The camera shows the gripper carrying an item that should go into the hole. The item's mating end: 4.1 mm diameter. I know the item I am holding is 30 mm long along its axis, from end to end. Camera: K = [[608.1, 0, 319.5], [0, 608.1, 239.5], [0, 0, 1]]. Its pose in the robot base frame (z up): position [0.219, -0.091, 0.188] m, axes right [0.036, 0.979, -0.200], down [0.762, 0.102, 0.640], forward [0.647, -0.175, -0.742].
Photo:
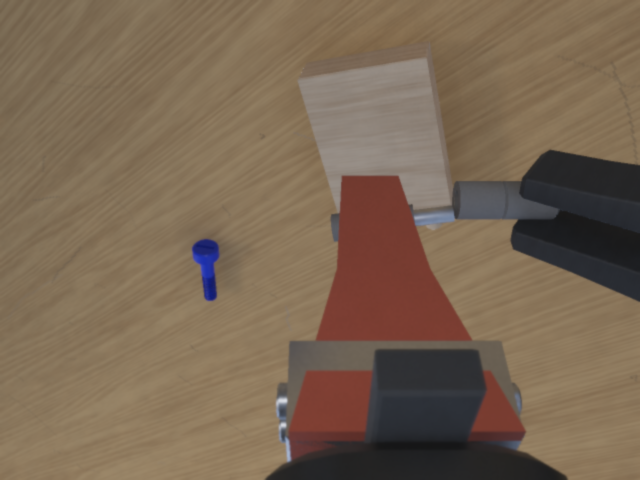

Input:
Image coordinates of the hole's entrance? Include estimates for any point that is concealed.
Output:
(456, 200)

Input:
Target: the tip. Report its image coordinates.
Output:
(453, 213)

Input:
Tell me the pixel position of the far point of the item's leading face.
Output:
(452, 213)

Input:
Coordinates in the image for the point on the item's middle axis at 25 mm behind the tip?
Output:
(352, 225)

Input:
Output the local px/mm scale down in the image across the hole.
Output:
4.1

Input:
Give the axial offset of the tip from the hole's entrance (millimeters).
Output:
0.5 mm

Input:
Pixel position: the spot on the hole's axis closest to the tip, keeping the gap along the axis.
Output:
(454, 200)

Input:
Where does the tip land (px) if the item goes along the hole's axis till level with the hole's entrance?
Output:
(455, 213)

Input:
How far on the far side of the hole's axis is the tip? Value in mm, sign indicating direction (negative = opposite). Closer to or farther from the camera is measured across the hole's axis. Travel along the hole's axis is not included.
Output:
0.7

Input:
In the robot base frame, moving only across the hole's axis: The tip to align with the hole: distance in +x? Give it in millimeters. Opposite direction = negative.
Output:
-3.0

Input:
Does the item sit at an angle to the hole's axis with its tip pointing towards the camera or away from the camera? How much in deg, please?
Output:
towards, 8.4 degrees

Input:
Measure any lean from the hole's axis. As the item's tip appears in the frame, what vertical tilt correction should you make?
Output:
Tip tilted down

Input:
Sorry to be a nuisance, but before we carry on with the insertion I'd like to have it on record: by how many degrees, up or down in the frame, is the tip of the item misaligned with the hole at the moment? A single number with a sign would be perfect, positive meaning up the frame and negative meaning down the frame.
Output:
+7.1°

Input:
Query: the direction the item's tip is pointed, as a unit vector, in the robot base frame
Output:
[-0.15, 0.98, -0.16]

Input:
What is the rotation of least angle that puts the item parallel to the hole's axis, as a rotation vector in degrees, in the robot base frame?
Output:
[-2, -2, -11]

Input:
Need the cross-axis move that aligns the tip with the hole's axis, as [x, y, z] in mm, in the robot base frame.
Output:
[-3.0, -0.2, -1.4]
